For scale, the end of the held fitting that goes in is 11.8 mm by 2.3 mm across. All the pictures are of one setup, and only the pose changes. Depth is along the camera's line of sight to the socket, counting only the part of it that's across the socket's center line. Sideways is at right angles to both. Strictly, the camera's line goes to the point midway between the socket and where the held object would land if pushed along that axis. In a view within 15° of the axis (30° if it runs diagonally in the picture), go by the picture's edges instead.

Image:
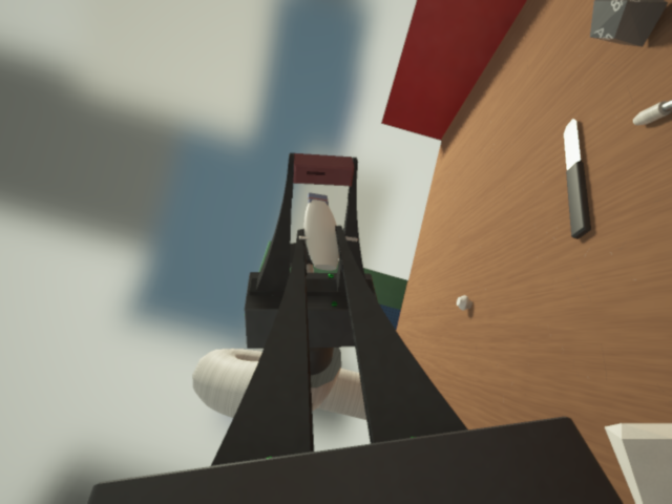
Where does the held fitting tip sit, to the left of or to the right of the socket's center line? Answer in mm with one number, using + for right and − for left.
0

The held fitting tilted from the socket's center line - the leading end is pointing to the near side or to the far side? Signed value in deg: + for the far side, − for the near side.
4

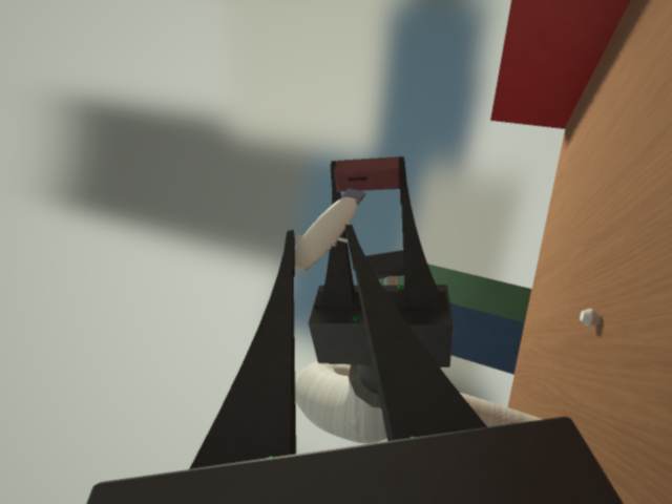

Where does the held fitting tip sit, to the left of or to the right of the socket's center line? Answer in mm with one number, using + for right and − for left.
1

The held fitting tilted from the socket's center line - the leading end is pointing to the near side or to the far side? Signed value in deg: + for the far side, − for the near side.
-7

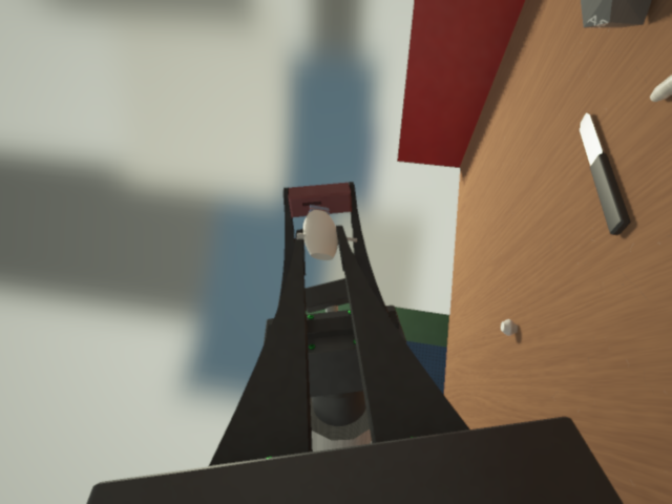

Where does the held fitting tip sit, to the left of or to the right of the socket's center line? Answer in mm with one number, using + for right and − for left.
4

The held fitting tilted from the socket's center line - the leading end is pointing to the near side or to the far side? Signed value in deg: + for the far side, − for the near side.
9

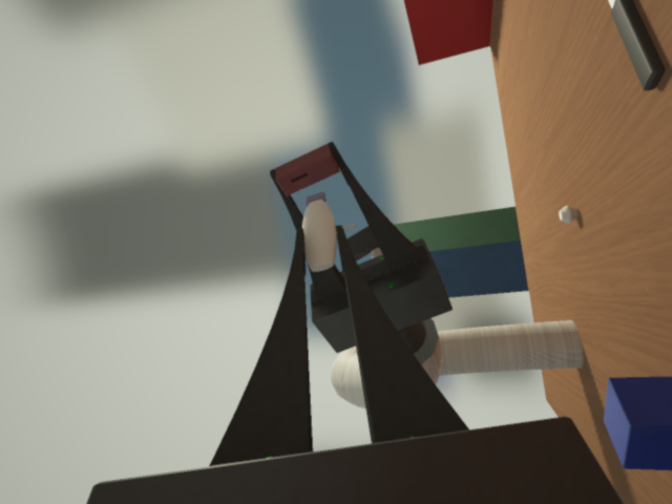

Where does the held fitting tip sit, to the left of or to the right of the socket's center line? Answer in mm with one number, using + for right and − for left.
9

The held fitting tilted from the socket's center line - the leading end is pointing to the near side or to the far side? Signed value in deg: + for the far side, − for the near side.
5

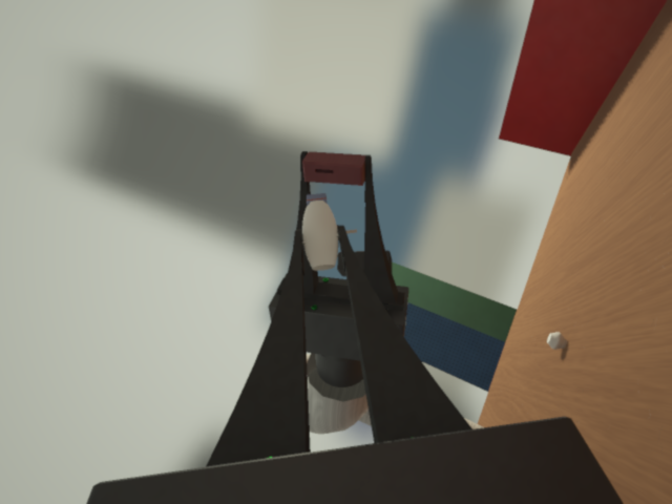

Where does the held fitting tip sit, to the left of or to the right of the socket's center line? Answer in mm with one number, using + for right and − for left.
3

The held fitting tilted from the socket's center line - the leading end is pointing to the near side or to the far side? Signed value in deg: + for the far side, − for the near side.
10

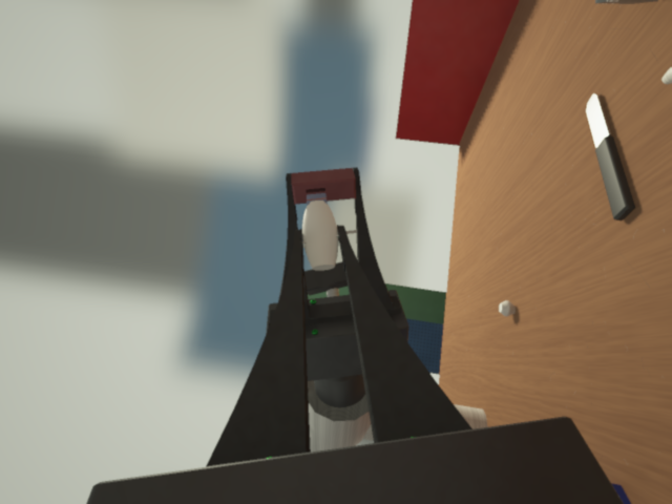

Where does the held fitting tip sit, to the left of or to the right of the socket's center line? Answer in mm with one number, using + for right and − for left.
0

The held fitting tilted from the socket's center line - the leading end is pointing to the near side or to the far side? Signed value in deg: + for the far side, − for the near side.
0

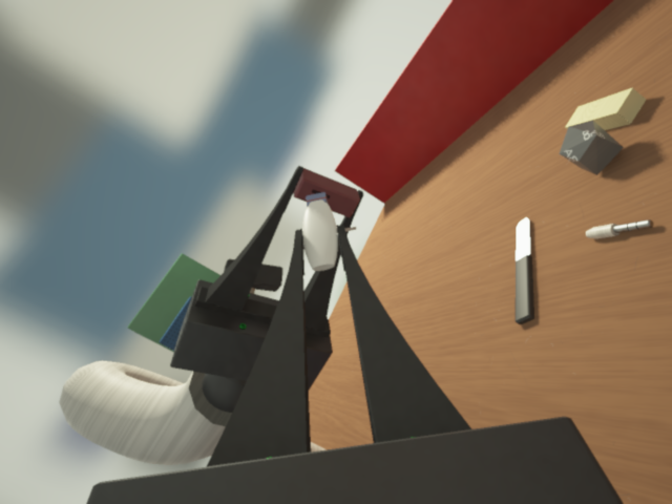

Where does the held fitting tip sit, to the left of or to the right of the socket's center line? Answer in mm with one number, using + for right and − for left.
-3

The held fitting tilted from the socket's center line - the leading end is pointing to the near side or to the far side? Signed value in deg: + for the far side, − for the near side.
0

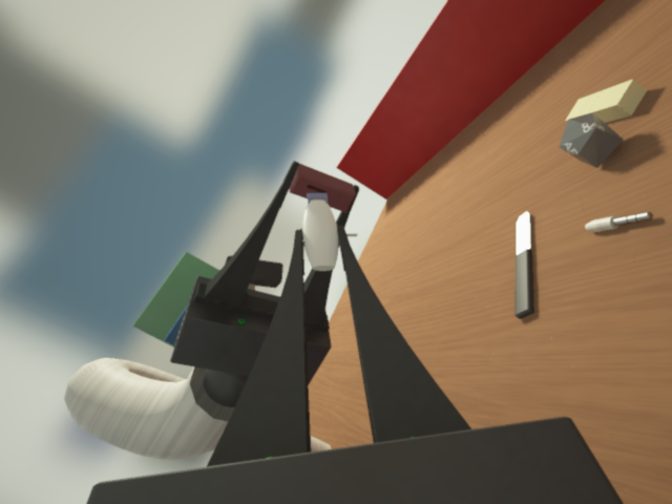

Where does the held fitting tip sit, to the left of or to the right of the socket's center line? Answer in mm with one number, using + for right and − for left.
0

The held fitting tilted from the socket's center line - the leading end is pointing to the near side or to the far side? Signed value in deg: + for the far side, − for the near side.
-1
